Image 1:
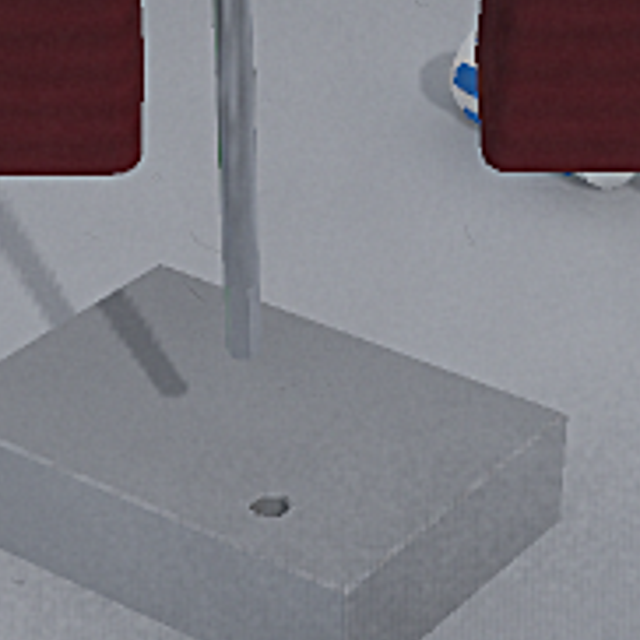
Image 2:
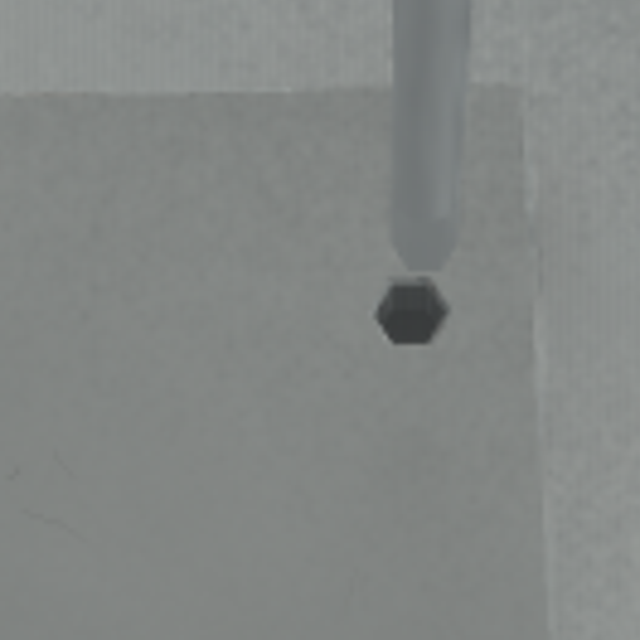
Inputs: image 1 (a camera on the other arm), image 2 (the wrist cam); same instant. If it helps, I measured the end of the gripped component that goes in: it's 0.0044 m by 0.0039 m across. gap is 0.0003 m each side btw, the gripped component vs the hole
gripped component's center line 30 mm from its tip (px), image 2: (430, 61)
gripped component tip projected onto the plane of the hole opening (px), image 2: (421, 357)
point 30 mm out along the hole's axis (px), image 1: (270, 295)
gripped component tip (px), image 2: (424, 244)
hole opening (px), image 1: (269, 504)
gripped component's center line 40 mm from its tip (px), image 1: (233, 46)
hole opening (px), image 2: (409, 312)

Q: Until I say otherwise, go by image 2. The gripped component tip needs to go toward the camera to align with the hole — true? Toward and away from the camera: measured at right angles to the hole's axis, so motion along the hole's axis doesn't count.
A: no

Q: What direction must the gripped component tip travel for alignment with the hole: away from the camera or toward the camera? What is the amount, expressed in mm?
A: away, 3.4 mm
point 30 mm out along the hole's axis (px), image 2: (412, 141)
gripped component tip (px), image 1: (244, 353)
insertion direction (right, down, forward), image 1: [0.00, 0.85, 0.53]
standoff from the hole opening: 21.2 mm
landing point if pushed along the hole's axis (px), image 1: (244, 498)
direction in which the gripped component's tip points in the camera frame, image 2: [0.00, 0.49, 0.87]

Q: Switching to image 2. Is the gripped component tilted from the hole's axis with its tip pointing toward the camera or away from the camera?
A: away

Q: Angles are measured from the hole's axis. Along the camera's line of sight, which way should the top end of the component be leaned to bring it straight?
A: Away from the camera
